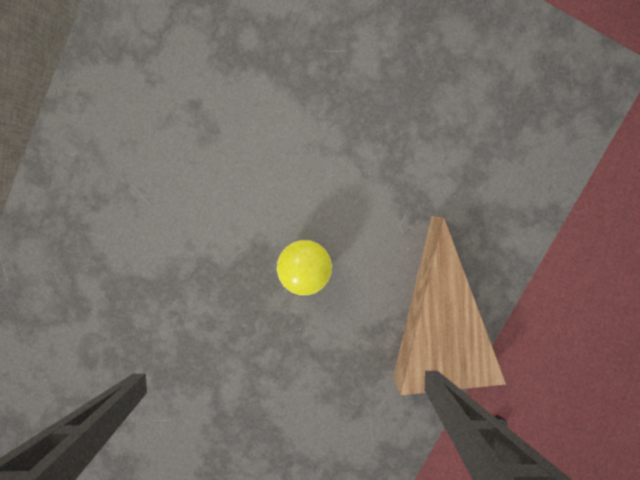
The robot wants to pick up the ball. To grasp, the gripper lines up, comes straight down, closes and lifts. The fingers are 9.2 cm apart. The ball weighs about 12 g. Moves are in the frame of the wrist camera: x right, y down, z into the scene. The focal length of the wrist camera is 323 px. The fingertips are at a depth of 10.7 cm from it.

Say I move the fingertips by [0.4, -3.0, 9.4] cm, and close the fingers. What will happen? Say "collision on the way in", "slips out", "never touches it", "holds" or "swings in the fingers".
holds

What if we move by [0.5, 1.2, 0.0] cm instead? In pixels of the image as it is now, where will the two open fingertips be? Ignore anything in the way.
[161, 418] and [438, 415]

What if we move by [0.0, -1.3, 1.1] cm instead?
[162, 334] and [415, 332]

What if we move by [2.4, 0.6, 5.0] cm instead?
[250, 350] and [440, 348]

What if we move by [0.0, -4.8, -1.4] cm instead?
[120, 237] and [439, 235]
